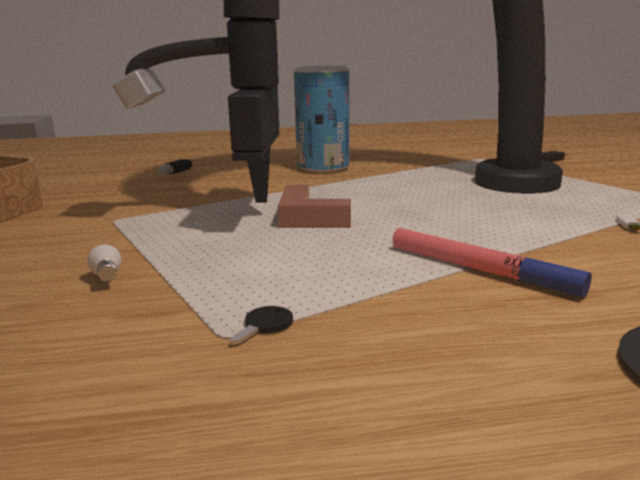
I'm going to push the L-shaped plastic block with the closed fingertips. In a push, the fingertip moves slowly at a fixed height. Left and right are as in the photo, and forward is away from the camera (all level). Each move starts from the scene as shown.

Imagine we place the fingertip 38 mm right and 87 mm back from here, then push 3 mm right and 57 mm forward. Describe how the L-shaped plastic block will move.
It slides along with almost no turn.

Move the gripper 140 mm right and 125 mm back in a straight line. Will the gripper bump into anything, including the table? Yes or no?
Yes

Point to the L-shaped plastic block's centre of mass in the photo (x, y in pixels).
(306, 207)
